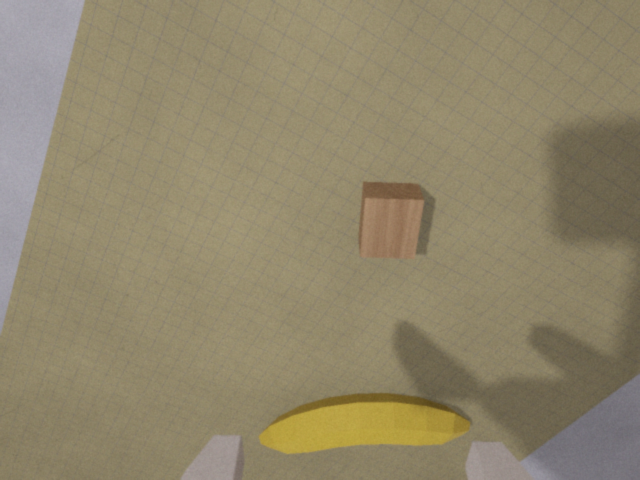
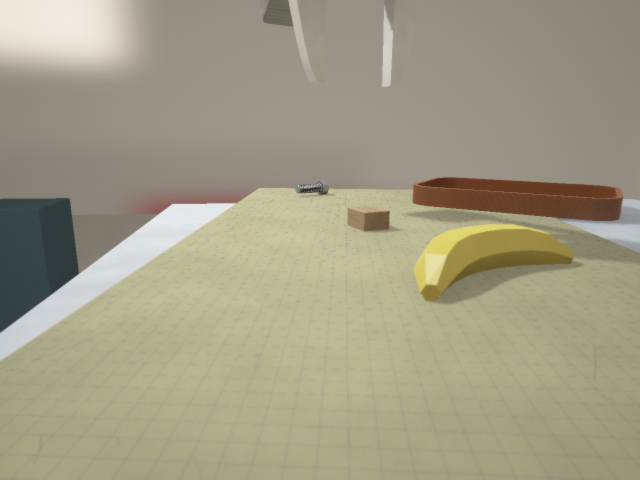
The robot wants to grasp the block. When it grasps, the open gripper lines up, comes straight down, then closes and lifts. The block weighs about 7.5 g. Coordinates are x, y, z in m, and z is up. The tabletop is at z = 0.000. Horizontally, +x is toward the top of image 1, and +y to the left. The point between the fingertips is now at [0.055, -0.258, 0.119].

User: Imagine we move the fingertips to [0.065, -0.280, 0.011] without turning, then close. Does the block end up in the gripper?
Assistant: Yes

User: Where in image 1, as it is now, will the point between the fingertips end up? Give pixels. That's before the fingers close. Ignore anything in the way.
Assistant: [395, 216]

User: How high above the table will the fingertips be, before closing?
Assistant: 0.011 m

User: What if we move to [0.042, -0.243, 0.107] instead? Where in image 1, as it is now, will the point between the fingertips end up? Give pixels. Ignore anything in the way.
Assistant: [301, 439]

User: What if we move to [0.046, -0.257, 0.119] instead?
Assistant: [351, 469]
